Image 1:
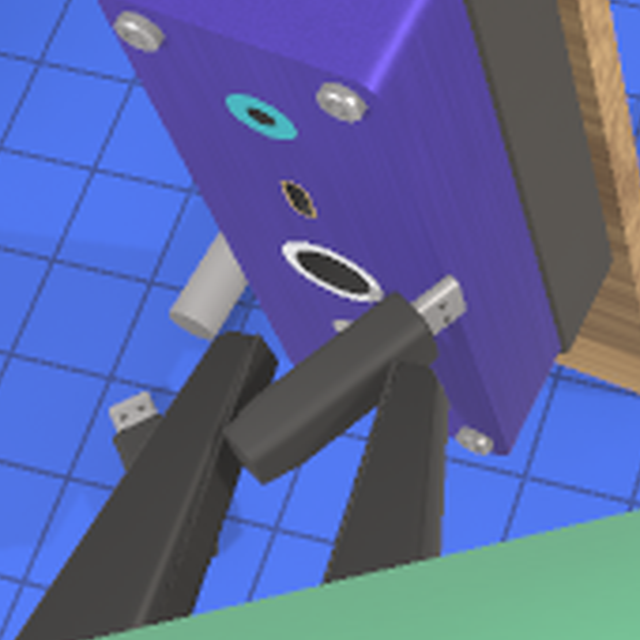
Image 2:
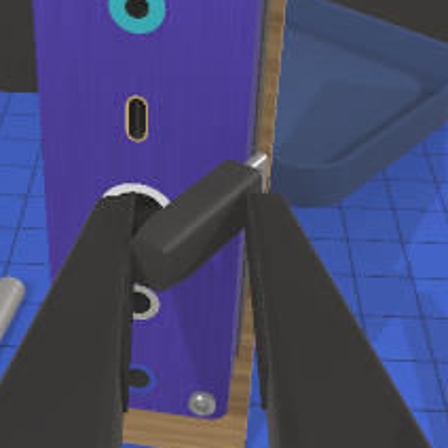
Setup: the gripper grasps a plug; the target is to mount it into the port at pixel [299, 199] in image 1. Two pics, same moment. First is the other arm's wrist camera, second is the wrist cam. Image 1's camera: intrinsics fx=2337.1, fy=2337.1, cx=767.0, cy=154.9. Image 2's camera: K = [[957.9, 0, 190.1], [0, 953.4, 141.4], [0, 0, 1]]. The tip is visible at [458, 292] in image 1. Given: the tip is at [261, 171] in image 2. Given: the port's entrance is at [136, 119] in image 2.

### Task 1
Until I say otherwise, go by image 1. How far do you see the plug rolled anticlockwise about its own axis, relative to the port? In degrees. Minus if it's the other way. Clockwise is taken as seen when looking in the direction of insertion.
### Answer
3

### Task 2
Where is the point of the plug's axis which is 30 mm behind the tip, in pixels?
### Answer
[280, 429]

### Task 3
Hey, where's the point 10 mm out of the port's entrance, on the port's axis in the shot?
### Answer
[264, 261]

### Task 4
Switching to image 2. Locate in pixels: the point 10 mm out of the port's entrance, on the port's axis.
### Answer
[125, 147]

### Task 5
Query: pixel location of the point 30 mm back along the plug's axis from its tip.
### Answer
[169, 247]

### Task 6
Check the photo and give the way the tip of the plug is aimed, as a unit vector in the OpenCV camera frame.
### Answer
[0.55, -0.39, 0.74]

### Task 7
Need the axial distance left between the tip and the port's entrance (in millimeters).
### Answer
2.0 mm

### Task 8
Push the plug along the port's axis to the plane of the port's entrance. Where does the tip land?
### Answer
[262, 165]

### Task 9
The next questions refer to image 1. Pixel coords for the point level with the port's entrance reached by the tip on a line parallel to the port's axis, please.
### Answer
[464, 279]

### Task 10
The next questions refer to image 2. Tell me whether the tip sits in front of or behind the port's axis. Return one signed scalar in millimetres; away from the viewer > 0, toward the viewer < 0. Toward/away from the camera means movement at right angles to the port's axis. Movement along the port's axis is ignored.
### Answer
2.8
